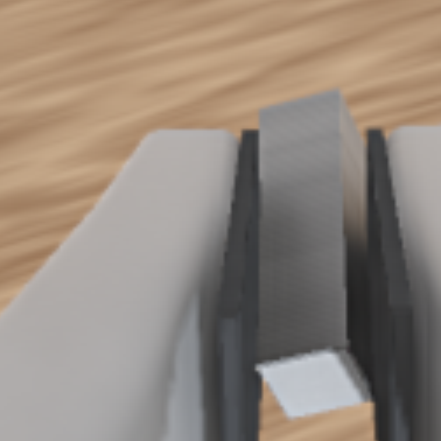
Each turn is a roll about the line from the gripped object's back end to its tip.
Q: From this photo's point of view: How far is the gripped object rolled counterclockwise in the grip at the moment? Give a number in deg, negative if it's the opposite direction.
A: 18.5
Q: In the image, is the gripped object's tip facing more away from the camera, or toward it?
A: Away
